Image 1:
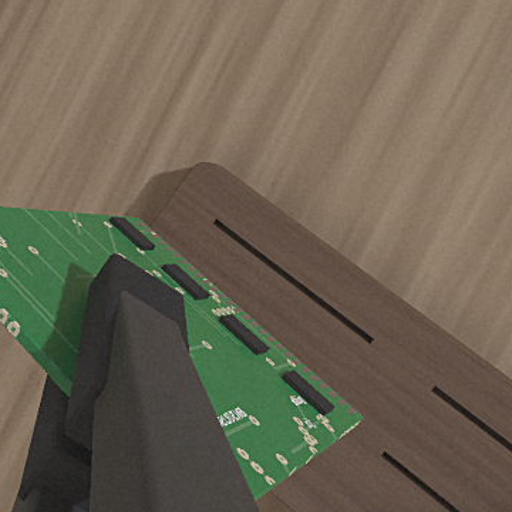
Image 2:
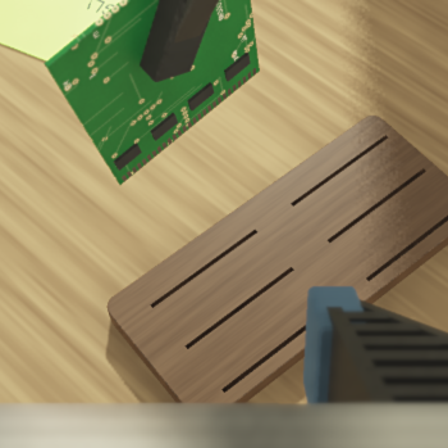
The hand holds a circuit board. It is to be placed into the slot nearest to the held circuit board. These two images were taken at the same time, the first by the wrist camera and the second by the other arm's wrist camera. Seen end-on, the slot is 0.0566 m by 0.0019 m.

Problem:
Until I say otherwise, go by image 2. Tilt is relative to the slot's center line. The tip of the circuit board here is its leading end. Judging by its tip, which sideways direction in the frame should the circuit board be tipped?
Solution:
Left
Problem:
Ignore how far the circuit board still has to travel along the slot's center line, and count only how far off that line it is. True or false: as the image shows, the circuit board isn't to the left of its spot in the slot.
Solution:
False
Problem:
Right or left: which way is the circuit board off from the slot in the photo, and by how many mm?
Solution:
Left, 2.5 mm
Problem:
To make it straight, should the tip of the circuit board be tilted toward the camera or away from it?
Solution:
The tip should be tilted 10.3° toward the camera.
